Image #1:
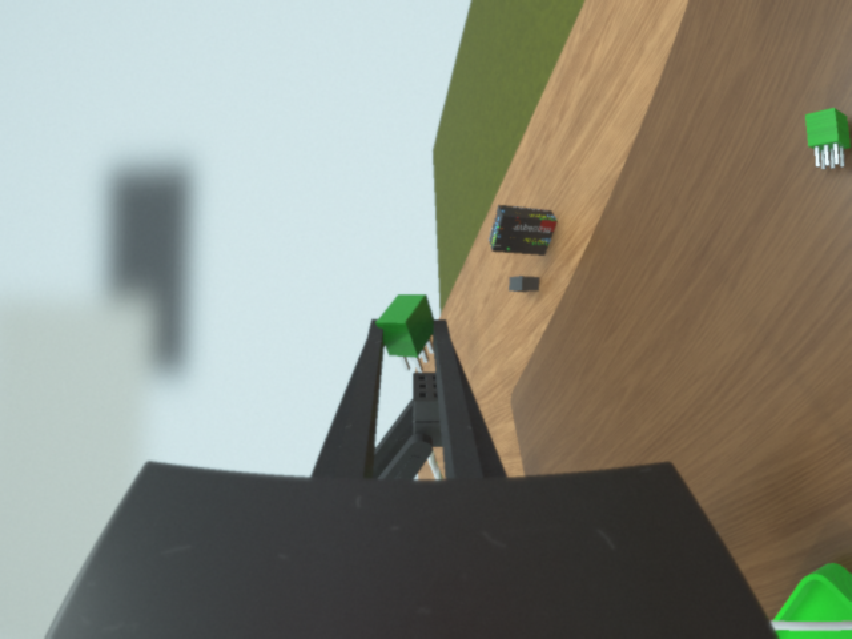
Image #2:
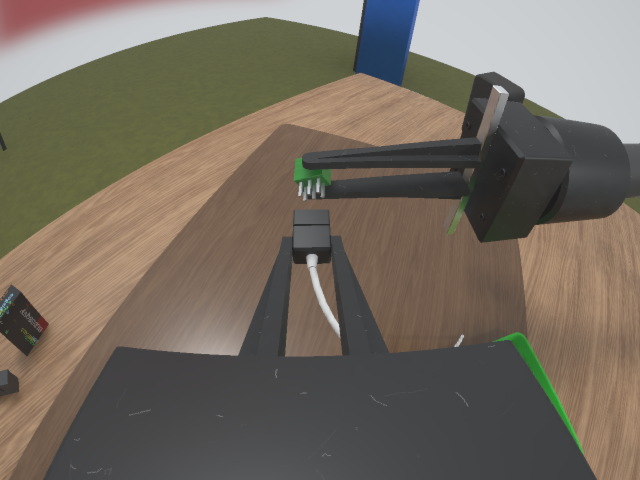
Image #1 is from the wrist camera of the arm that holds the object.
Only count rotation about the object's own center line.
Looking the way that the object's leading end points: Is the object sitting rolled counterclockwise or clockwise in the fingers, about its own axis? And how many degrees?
Clockwise, 26°
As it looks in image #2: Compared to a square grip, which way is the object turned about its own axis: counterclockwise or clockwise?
Counterclockwise
